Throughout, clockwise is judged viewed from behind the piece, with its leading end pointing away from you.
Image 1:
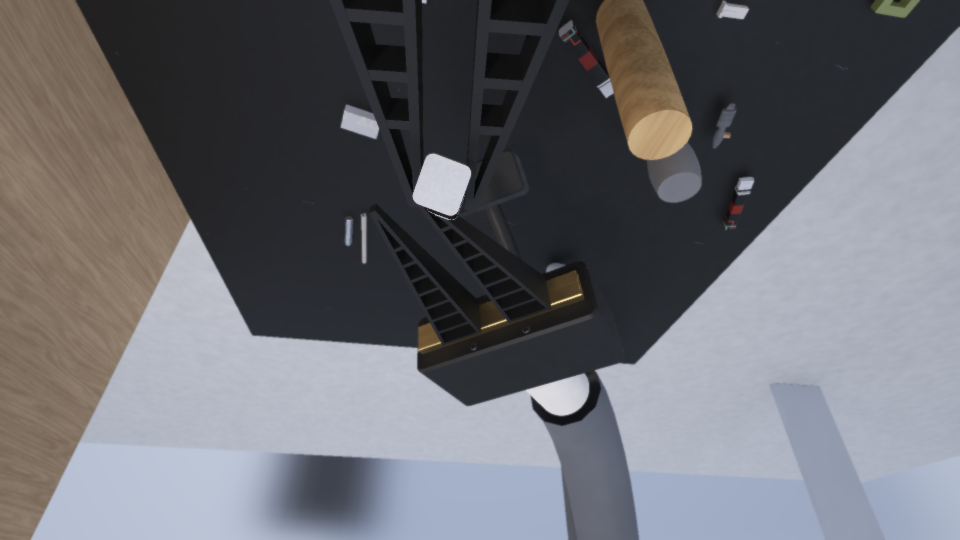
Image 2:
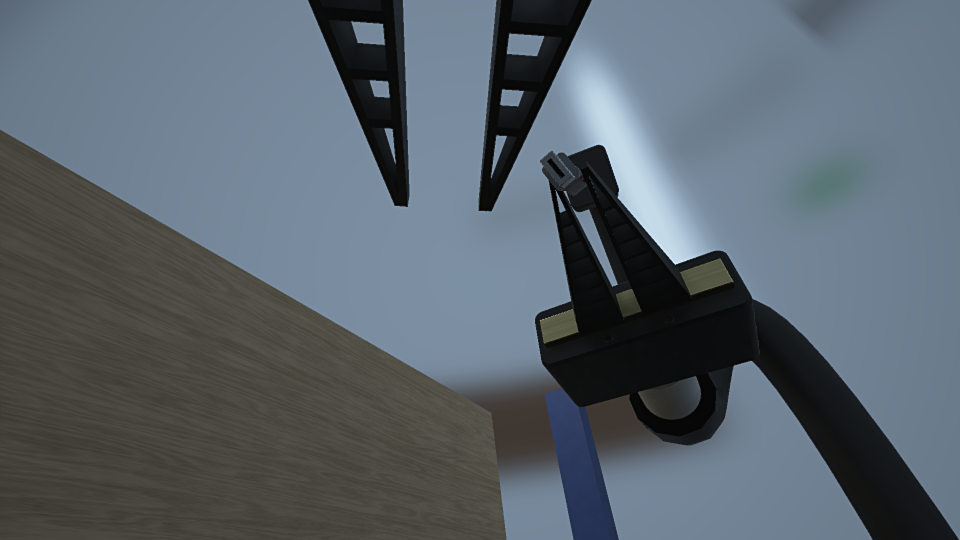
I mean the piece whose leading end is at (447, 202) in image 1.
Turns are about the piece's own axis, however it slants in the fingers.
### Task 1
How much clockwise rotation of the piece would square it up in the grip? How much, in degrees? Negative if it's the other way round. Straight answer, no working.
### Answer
-17
